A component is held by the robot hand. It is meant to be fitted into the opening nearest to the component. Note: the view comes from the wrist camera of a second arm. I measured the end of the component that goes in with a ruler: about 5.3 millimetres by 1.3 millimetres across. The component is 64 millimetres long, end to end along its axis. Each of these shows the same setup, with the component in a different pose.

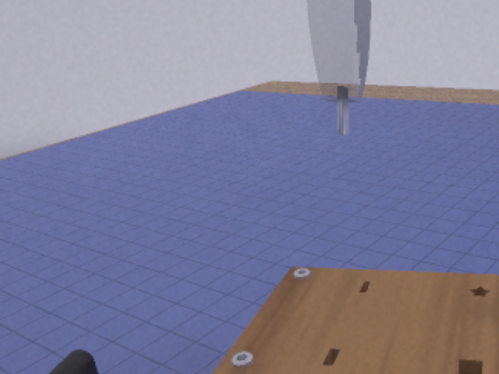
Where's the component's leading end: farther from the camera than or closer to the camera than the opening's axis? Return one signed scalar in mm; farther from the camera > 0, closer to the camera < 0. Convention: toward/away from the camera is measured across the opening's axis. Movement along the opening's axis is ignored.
1.6
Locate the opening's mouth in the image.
(365, 286)
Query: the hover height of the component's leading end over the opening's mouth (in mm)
40.5

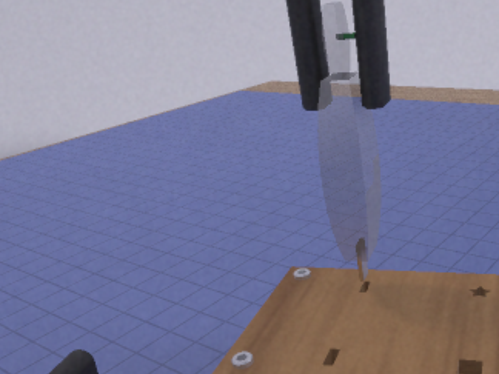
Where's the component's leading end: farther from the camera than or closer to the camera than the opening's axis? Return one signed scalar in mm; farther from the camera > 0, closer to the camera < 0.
0.0
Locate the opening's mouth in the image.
(365, 286)
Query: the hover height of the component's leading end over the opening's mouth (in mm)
3.1

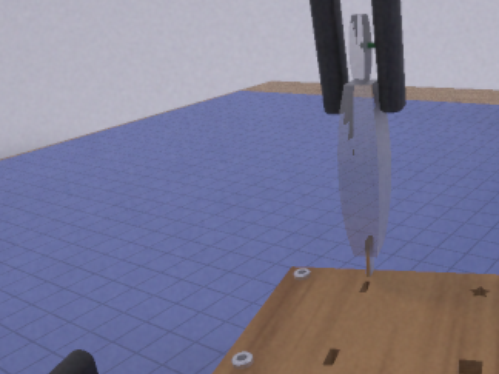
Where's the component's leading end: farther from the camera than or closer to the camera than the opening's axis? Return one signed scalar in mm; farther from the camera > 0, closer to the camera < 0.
7.0
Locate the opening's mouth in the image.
(365, 286)
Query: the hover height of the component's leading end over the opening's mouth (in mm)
0.3

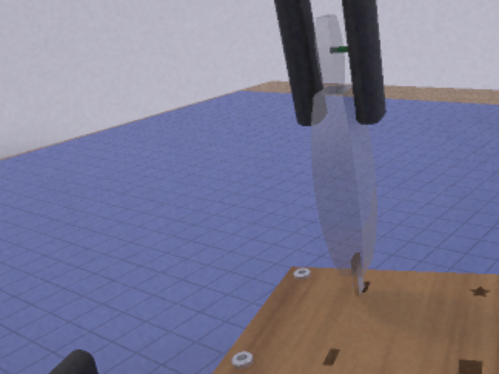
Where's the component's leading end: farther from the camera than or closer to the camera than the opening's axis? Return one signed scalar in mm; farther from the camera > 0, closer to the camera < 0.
-4.2
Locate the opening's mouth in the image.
(365, 286)
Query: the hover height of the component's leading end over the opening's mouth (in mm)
1.2
